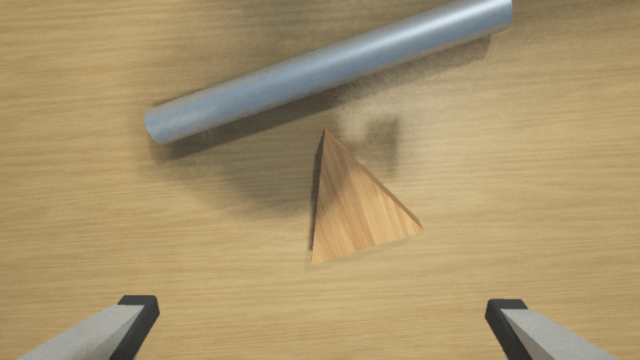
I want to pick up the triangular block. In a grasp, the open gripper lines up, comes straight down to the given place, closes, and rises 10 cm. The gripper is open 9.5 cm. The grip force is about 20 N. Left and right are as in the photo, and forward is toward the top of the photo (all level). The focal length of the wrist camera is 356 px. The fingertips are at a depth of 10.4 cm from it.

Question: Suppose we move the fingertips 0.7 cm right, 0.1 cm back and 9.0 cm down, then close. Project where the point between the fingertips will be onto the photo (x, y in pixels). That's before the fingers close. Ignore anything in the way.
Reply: (336, 187)

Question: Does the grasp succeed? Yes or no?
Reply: No
